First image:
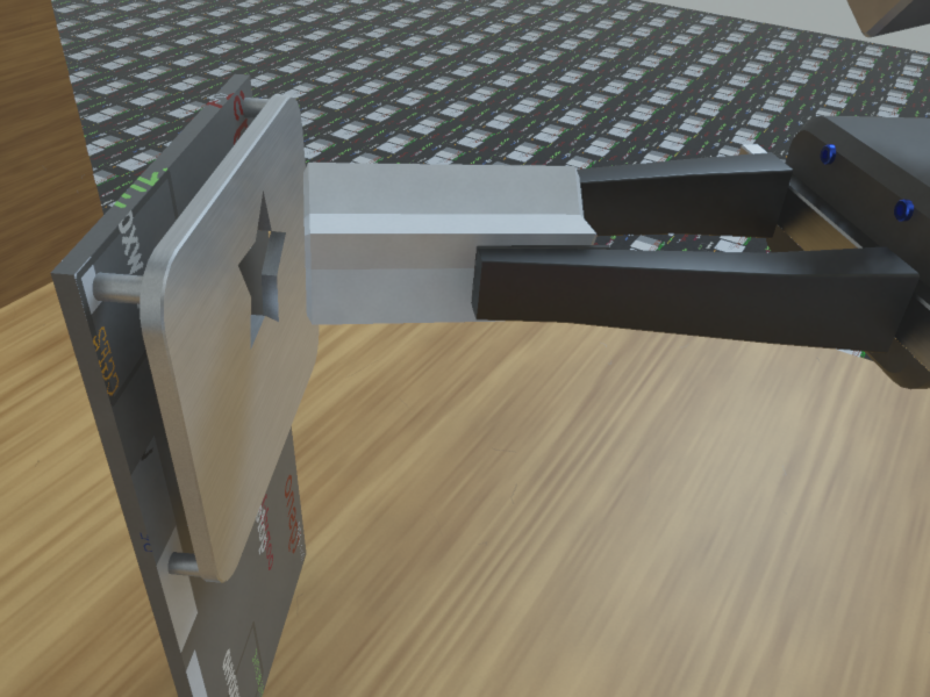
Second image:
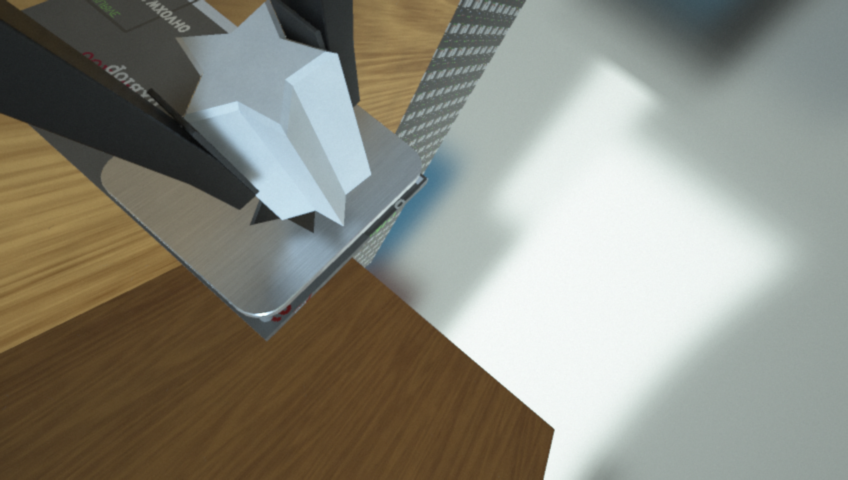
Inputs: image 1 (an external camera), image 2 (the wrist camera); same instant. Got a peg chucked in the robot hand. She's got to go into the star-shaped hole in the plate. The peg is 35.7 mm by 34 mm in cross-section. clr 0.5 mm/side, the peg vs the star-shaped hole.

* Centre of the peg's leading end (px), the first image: [305, 247]
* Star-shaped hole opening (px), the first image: [264, 272]
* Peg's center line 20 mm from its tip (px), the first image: [393, 247]
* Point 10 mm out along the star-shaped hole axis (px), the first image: [305, 275]
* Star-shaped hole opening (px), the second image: [289, 193]
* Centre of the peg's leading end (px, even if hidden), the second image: [321, 185]
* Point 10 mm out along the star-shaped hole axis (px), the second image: [287, 179]
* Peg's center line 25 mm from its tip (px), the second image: [301, 152]
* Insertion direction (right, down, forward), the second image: [-0.21, 0.41, 0.89]
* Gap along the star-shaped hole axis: 12 mm
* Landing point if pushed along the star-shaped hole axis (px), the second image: [322, 201]
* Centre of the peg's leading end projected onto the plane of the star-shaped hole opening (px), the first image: [251, 243]

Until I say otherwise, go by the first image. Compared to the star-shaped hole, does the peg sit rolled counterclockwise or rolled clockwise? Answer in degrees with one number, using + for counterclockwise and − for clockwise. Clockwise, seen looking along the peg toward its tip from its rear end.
-3

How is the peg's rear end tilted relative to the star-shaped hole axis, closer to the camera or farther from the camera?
Farther

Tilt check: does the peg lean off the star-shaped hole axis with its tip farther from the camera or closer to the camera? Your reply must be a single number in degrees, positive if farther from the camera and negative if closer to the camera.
-14

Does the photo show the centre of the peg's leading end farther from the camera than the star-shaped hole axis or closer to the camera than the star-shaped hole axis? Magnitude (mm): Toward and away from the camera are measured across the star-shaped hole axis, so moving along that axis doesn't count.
11 mm closer

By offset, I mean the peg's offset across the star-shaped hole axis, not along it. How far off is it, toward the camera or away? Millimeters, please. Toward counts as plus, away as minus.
+11 mm

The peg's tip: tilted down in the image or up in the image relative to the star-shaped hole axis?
Down

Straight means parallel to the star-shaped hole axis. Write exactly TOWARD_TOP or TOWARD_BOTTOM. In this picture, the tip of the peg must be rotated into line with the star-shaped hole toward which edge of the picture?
TOWARD_TOP

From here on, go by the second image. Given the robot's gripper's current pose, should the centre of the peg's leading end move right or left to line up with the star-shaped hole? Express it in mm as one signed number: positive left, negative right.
12

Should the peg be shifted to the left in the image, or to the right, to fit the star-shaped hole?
It should be shifted to the left.
